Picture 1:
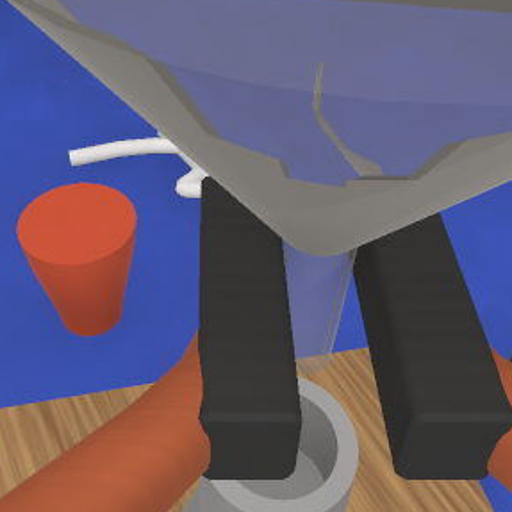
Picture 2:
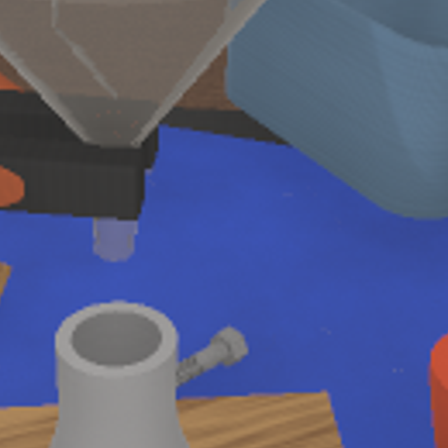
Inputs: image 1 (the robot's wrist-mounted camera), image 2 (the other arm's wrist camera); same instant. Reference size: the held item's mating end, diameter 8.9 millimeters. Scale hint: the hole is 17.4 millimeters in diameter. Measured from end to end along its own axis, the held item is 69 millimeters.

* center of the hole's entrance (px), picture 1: (278, 441)
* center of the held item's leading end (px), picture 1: (302, 350)
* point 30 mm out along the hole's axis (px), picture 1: (293, 310)
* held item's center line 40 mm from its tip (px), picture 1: (338, 88)
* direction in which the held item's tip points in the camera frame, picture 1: [0.00, 0.78, 0.63]
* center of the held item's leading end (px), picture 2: (114, 250)
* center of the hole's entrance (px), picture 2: (116, 337)
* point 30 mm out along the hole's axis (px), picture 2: (114, 205)
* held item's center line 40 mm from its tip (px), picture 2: (111, 44)
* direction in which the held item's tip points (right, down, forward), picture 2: [-0.06, 0.84, 0.54]
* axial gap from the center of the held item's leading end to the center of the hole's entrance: 21.6 mm
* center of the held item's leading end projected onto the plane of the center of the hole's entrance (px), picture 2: (116, 343)
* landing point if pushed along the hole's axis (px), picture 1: (290, 439)
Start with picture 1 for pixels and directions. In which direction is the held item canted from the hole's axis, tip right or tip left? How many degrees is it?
0.0°
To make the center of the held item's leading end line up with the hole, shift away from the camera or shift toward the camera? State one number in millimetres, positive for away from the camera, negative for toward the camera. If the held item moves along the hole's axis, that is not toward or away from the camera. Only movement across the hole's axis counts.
-0.6
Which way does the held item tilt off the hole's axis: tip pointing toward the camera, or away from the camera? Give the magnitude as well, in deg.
0.0°
